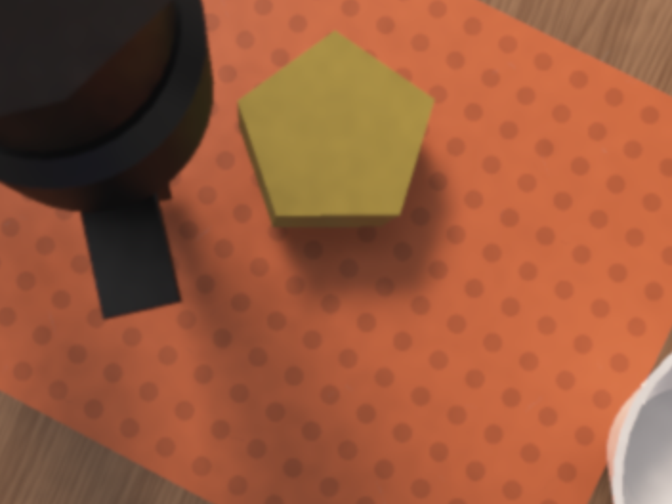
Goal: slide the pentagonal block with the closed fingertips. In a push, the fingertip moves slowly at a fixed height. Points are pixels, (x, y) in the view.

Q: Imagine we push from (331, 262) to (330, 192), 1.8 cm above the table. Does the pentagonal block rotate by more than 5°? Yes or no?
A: No
